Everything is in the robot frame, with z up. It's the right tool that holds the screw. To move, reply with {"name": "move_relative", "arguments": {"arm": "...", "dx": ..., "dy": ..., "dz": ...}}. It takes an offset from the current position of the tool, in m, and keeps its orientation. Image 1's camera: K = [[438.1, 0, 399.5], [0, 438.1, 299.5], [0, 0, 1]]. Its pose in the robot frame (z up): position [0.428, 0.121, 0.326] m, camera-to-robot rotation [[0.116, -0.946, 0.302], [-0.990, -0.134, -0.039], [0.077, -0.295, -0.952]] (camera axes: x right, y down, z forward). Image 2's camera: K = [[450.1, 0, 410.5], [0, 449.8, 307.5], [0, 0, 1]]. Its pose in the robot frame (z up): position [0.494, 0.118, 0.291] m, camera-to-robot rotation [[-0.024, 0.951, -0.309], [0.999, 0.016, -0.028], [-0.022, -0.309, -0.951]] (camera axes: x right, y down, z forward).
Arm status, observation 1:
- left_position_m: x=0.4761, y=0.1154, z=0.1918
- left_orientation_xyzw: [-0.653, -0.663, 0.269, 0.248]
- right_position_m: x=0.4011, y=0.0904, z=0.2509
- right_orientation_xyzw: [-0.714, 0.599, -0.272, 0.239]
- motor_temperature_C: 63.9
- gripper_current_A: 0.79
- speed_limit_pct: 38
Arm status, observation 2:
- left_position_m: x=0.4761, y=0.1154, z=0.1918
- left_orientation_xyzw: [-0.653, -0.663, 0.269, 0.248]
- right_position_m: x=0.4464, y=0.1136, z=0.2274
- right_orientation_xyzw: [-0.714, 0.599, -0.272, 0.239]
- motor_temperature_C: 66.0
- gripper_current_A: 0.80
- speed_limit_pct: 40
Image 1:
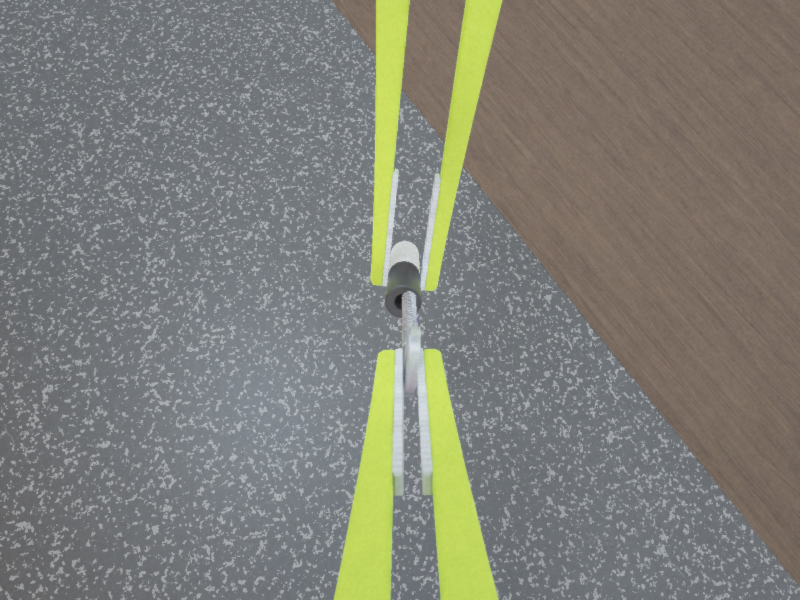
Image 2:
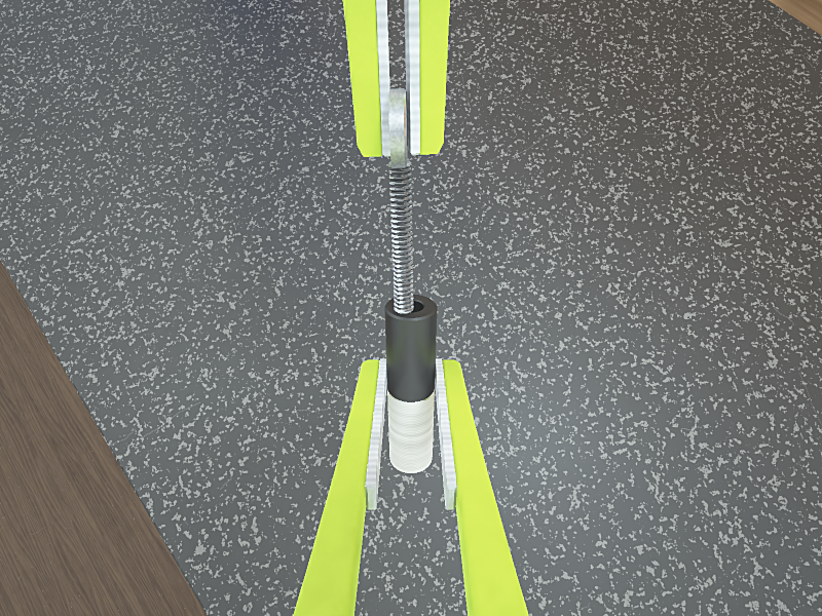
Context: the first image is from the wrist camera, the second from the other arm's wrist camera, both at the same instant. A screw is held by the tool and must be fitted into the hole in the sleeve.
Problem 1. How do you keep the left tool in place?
{"name": "move_relative", "arguments": {"arm": "left", "dx": 0.0000, "dy": 0.0000, "dz": 0.0000}}
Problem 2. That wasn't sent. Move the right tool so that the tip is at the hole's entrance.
{"name": "move_relative", "arguments": {"arm": "right", "dx": -0.0013, "dy": 0.0013, "dz": -0.0014}}
